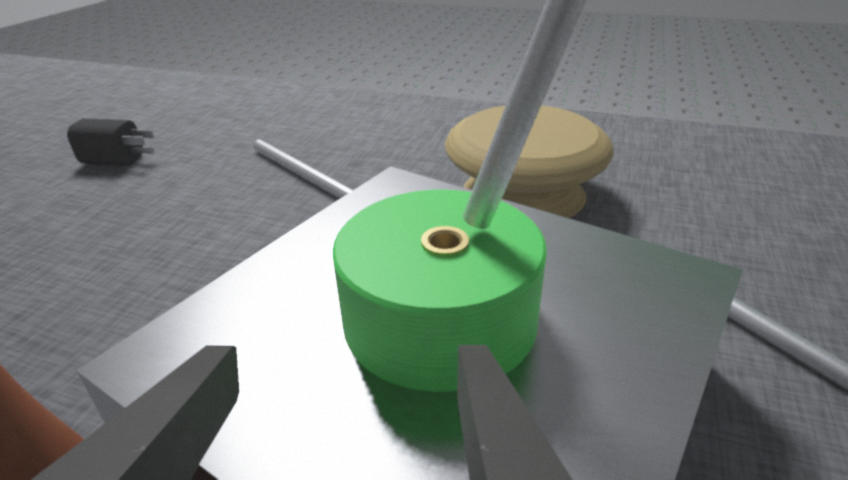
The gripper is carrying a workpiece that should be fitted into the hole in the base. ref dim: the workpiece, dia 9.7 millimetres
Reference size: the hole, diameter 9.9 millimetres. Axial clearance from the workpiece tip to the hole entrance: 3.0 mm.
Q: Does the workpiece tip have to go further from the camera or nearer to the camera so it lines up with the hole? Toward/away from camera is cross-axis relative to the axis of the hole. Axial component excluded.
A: Nearer

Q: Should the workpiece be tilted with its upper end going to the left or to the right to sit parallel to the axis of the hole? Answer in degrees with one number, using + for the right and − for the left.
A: -18

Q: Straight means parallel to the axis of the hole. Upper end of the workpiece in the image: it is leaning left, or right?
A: right
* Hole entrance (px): (445, 239)
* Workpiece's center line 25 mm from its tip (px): (503, 154)
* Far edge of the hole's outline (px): (445, 230)
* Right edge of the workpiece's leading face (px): (490, 224)
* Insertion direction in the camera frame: [0.02, 0.83, 0.56]
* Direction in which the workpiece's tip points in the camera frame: [-0.28, 0.79, 0.54]
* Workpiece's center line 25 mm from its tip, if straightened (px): (478, 150)
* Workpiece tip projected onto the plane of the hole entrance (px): (476, 227)
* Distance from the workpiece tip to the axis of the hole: 12.3 mm
